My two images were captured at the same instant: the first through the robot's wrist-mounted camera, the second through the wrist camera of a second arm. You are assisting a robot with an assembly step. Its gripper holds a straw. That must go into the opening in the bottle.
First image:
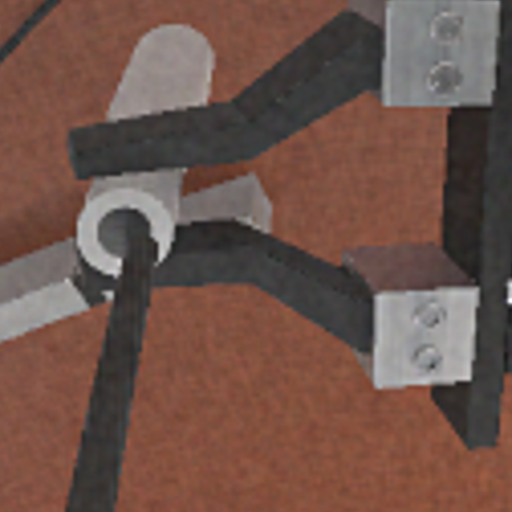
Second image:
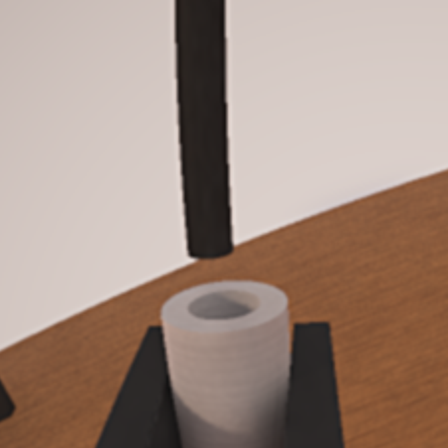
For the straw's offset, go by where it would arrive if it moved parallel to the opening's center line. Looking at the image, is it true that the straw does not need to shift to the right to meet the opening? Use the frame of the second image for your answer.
No

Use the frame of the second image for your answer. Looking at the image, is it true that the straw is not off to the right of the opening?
Yes

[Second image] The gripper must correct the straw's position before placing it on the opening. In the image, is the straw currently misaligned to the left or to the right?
To the left

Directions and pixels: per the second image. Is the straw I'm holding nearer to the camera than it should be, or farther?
It's nearer than it should be.

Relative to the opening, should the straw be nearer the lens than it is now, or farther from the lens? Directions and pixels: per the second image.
Farther
